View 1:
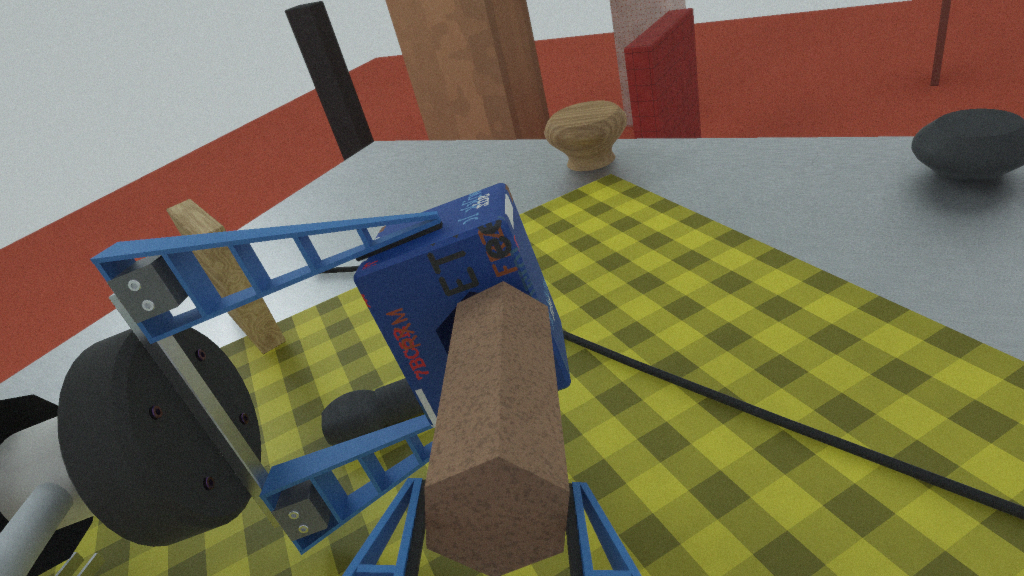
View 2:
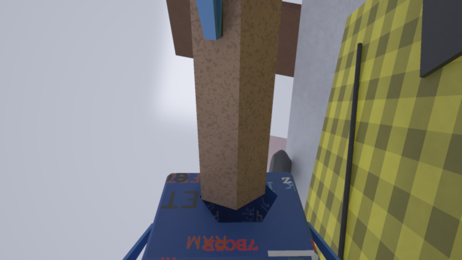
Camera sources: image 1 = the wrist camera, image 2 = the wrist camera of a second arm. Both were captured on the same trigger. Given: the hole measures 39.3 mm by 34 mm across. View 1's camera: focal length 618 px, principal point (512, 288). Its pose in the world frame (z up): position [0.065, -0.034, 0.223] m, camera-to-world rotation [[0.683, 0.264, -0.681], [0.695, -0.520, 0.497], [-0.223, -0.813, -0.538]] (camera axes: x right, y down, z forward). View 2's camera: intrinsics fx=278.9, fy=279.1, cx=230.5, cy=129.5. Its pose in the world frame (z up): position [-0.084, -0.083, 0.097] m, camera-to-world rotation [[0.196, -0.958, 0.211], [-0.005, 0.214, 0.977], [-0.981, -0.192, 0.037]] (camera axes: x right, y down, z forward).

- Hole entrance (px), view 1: (490, 338)
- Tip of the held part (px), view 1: (501, 327)
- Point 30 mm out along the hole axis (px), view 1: (487, 384)
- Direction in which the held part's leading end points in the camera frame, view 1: [0.00, -0.43, 0.90]
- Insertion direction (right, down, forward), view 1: [0.00, -0.41, 0.91]
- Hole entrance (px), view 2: (238, 196)
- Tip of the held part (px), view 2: (231, 184)
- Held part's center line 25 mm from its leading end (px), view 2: (231, 143)
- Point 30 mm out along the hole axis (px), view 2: (239, 145)
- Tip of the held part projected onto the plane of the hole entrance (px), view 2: (231, 188)
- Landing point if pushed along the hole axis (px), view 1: (501, 324)

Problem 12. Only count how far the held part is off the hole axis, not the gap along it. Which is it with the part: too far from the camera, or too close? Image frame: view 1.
Too close to the camera, 5.8 mm.

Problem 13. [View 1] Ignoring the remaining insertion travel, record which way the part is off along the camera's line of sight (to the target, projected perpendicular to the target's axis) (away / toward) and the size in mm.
Toward, 5.8 mm

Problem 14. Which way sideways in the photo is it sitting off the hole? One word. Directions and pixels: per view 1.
right

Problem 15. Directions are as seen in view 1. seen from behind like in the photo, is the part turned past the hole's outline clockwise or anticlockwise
clockwise

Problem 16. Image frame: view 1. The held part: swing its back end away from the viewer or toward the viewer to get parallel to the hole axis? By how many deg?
Toward, 1 degree

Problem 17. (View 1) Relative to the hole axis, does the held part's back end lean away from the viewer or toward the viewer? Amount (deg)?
Away, 1 degree

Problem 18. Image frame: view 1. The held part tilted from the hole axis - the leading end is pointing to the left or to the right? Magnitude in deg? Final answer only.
0 degrees
